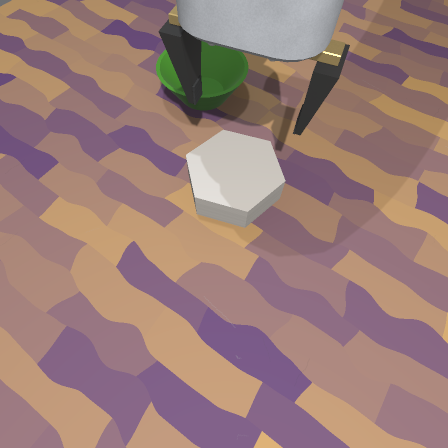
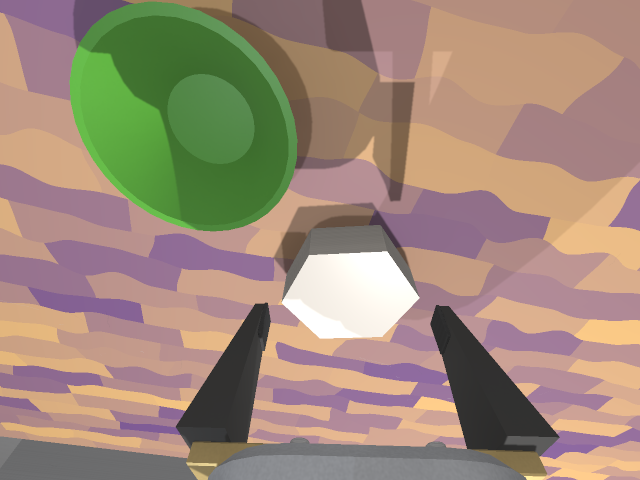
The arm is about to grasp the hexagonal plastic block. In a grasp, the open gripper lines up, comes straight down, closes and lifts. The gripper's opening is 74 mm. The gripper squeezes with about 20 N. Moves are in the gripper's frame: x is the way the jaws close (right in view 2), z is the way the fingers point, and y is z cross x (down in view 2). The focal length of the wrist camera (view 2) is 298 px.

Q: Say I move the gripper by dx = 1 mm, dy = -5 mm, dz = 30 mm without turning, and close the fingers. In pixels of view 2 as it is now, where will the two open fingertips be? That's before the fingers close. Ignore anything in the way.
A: (280, 262) and (421, 263)

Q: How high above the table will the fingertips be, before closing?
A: 28 mm

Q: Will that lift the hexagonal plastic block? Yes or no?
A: No

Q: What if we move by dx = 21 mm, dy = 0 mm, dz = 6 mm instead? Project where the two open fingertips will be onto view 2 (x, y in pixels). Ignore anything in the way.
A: (315, 303) and (474, 306)

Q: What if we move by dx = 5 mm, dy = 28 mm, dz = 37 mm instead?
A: (293, 297) and (414, 298)
